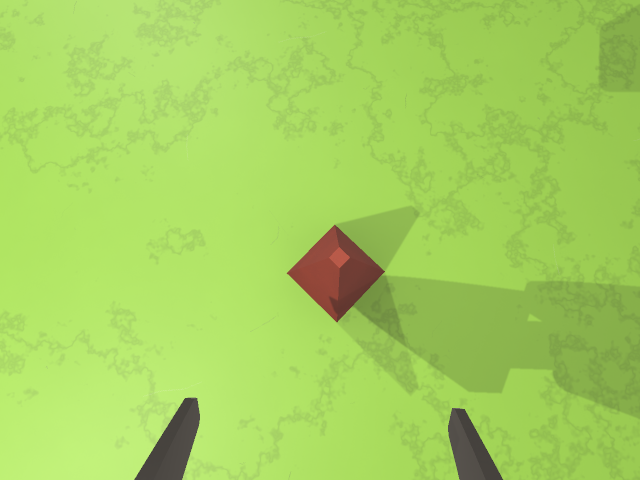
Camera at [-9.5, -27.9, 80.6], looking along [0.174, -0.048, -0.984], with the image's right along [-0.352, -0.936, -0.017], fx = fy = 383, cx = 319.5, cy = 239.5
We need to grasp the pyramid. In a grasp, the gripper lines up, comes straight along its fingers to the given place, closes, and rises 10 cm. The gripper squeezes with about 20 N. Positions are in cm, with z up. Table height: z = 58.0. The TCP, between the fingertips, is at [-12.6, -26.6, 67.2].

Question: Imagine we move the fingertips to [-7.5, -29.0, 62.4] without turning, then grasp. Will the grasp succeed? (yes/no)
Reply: yes

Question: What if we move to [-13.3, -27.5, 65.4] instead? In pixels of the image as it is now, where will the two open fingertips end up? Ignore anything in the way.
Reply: [241, 405] and [463, 414]

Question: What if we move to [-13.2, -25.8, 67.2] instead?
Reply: [179, 435] and [432, 446]

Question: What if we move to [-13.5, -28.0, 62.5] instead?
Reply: [268, 390] and [453, 397]

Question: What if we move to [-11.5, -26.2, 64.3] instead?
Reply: [203, 367] and [406, 374]
